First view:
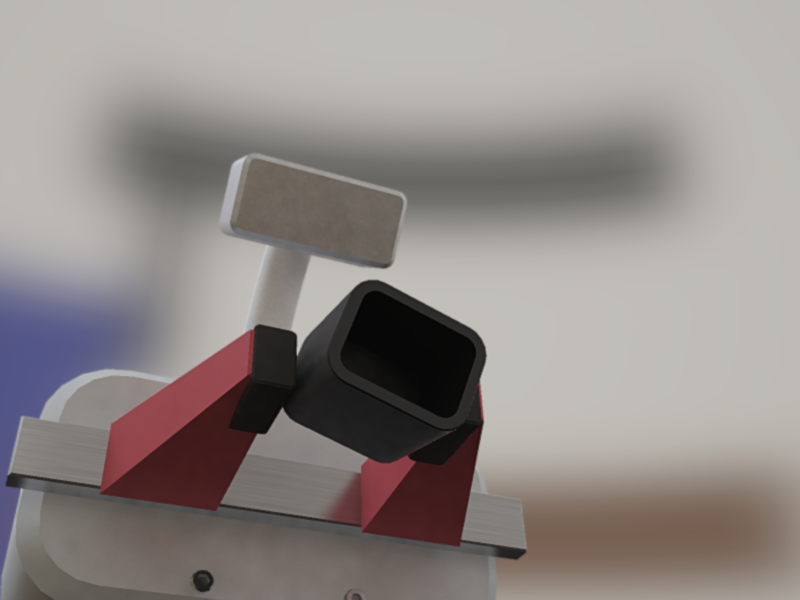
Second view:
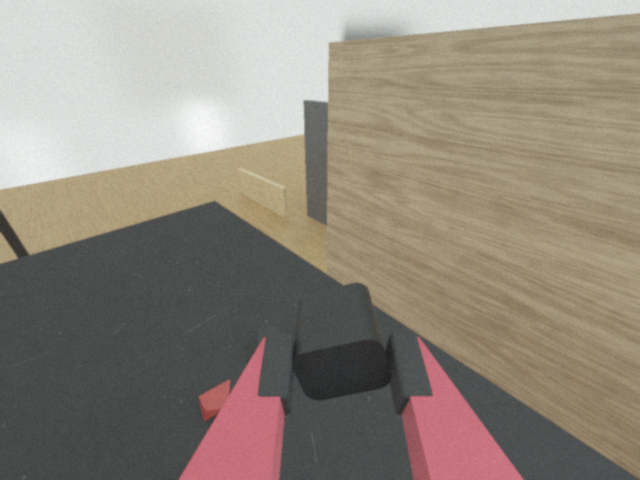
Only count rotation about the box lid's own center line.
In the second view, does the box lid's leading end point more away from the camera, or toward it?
Away
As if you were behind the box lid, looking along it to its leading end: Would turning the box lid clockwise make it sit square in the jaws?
Yes
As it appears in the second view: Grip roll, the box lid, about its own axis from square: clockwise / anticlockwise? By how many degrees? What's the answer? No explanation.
Anticlockwise, 16°
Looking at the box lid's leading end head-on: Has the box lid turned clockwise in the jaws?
Yes
